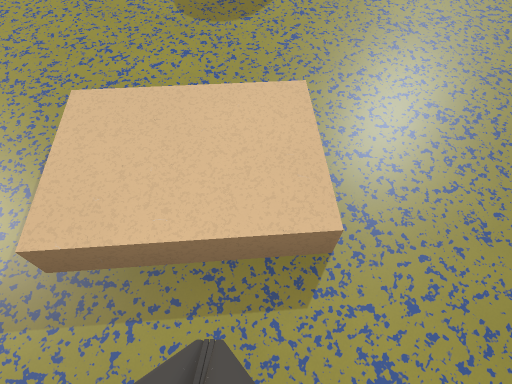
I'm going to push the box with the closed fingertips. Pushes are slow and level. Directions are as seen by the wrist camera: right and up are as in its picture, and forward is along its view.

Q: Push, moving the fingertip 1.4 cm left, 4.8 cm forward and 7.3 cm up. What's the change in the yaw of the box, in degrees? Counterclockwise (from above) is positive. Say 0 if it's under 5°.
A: 0

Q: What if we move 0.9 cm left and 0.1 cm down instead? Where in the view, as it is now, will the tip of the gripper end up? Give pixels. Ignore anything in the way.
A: (185, 365)
